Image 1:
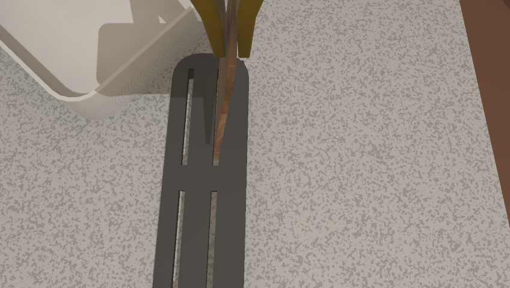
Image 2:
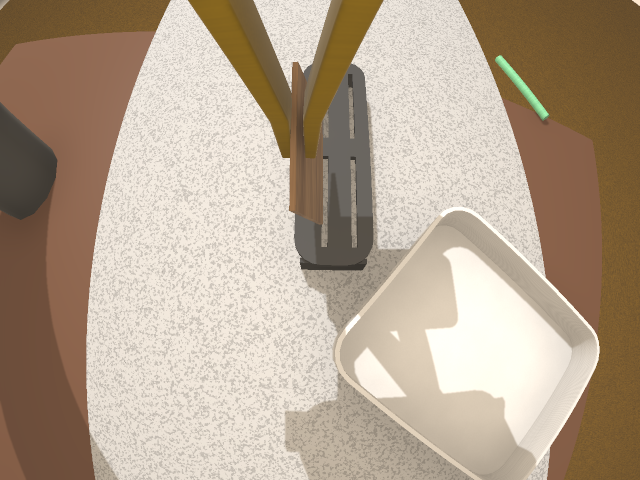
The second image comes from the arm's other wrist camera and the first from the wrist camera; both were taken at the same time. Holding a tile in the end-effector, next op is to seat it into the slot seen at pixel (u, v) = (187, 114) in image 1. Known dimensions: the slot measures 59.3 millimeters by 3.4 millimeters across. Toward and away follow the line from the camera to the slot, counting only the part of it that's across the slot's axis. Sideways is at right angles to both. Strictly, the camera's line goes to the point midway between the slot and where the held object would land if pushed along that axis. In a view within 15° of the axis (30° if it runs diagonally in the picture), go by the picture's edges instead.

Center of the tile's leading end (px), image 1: (218, 108)
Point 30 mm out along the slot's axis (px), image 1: (176, 92)
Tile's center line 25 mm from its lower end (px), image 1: (223, 75)
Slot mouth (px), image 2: (354, 199)
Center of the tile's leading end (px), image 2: (320, 170)
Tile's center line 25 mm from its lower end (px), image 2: (312, 157)
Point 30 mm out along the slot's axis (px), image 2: (360, 176)
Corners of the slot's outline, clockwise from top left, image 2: (350, 156), (355, 156), (357, 247), (351, 247)
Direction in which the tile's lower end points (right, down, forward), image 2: [0.16, 0.03, 0.99]
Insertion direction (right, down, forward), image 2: [-0.01, 0.28, 0.96]
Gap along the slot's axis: 25.1 mm
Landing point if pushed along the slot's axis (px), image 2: (320, 189)
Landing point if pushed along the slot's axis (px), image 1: (222, 125)
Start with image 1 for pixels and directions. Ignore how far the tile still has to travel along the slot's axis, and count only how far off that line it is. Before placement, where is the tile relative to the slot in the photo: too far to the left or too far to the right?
It's too far to the right.
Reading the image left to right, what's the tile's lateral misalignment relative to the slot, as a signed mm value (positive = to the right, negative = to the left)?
+16.6 mm
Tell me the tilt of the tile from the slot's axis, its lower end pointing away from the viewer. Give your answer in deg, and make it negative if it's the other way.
-10
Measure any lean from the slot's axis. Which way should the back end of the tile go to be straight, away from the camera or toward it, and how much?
Toward the camera, 10 degrees.
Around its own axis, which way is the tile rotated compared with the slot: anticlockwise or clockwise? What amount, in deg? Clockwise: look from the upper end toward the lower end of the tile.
0°
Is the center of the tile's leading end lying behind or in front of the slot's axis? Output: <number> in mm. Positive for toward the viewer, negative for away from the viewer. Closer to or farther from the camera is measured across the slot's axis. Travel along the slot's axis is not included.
13.2
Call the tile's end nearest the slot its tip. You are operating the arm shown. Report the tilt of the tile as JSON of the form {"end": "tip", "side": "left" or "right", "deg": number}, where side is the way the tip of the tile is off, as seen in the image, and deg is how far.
{"end": "tip", "side": "left", "deg": 14}
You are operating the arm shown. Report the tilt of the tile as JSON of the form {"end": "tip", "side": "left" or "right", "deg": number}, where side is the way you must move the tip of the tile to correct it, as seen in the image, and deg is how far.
{"end": "tip", "side": "right", "deg": 14}
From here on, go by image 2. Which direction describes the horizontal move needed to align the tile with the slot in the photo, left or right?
Right
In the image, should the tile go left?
No
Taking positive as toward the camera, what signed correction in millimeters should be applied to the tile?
+3.2 mm
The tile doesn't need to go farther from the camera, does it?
No, it doesn't.
